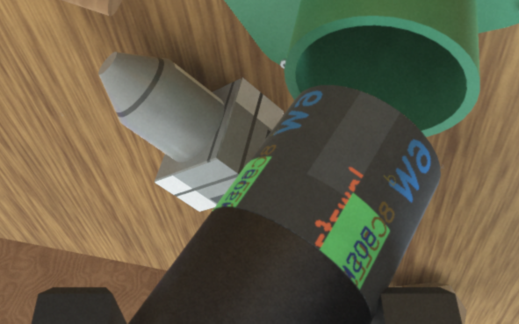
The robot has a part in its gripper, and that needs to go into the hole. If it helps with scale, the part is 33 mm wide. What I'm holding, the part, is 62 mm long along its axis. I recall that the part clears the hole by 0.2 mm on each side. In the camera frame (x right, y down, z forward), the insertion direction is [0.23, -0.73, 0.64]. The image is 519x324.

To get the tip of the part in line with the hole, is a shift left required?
No
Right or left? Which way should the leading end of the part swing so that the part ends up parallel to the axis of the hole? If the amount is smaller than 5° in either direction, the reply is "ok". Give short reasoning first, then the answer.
Leading end at (362, 144)
30 mm back along its center line: (288, 264)
If it were straight, that would be at (344, 287)
The difference has a component of 59.1 px left
At about 5.79 px/mm, that's 59.1 / 5.79 = 10.2 mm
Its back end leans asin(10.2 / 30) = 20° that way, so its leading end points right
So: Left
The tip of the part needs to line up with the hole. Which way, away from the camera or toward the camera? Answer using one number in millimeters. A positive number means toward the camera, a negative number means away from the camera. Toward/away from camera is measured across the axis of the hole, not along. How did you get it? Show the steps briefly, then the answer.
Leading end at (362, 144), hole at (377, 85)
Gap along the axis ≈ 7.4 mm
Pushed straight in, it lands at (365, 115)
Its miss has a component of 31.4 px away from the camera
Scale that way ≈ 3.0 px/mm
Offset = 31.4 / 3.0 = 10.5 mm
So: 10.5
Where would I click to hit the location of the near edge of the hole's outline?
(385, 25)
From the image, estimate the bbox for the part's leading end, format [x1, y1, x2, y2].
[293, 83, 441, 198]
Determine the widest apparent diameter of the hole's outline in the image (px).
172
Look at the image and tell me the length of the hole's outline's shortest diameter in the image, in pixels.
108
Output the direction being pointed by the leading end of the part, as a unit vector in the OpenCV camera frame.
[0.55, -0.63, 0.55]
